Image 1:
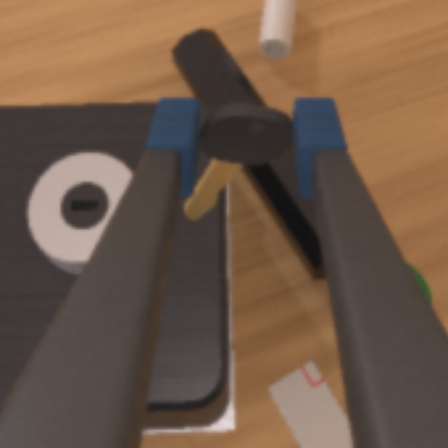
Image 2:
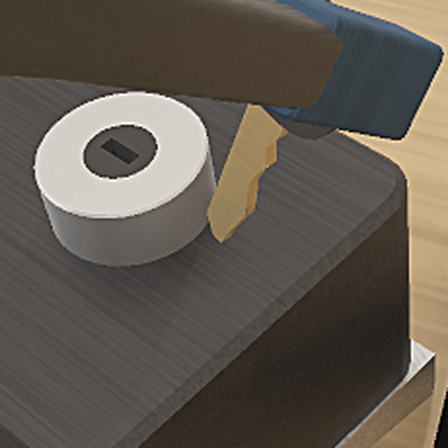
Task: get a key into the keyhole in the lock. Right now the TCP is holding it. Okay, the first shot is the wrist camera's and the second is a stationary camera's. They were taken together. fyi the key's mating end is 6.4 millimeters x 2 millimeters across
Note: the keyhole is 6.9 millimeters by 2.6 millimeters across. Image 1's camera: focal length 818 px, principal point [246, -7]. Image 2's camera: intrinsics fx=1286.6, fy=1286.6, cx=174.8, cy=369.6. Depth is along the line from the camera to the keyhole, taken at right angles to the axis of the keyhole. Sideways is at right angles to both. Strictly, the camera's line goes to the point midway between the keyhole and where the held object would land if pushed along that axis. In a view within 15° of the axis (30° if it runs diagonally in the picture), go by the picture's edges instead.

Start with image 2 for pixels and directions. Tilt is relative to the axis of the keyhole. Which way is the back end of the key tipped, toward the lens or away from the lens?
Toward the lens
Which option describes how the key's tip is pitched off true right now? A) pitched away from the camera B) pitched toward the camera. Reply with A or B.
A
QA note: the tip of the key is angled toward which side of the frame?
Left
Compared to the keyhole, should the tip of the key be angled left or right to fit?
Right.
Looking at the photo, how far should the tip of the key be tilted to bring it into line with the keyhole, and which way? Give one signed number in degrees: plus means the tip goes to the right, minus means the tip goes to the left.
19°
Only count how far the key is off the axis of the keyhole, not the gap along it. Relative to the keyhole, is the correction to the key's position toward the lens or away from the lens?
Away from the lens
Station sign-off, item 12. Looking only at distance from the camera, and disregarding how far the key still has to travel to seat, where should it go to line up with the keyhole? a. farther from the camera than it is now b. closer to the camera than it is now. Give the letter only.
a
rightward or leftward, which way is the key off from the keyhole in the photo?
rightward
